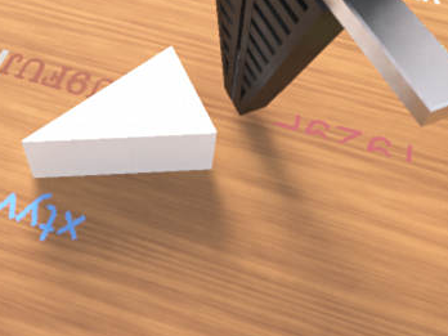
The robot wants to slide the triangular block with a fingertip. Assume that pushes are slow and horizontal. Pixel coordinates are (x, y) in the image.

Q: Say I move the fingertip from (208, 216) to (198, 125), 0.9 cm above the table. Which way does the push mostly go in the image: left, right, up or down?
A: up

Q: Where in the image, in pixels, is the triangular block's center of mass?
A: (139, 124)

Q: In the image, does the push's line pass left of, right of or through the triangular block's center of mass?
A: Right of it

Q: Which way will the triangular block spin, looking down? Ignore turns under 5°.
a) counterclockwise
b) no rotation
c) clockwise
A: a
